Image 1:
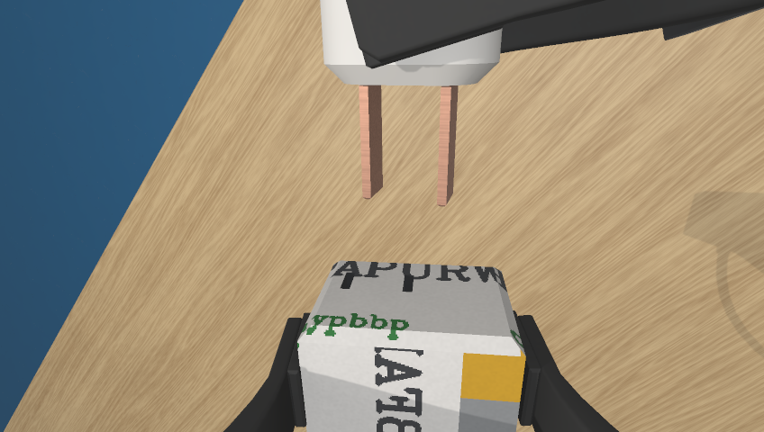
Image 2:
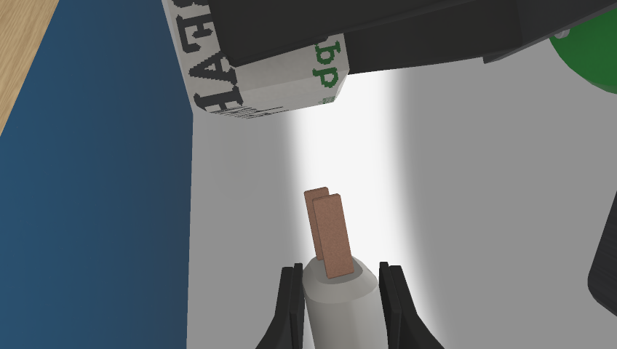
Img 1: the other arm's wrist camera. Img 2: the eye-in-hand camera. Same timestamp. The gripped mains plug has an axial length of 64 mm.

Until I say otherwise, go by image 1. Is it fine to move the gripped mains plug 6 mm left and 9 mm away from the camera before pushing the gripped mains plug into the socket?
Not yet. Twist the gripped mains plug 11.8 deg counterclockwise, as seen from its rear end. Then make that move, and push it straight in.

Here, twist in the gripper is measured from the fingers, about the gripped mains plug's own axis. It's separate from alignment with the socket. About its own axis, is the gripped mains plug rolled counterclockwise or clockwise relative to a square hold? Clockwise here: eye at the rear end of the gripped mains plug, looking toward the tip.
clockwise
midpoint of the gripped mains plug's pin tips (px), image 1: [408, 197]
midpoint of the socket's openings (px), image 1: [377, 281]
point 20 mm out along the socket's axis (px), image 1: [375, 190]
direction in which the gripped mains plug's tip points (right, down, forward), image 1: [0.02, 0.93, 0.37]
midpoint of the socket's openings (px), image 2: [272, 111]
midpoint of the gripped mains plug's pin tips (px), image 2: [320, 192]
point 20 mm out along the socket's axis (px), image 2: [288, 187]
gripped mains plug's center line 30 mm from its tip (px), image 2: [342, 308]
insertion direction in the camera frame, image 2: [-0.19, -0.98, -0.11]
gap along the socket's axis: 22 mm
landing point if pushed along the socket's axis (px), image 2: [303, 102]
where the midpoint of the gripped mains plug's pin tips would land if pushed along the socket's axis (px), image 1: [407, 305]

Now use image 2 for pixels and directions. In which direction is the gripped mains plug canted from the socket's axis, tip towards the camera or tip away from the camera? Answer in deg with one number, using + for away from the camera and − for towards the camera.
0.0
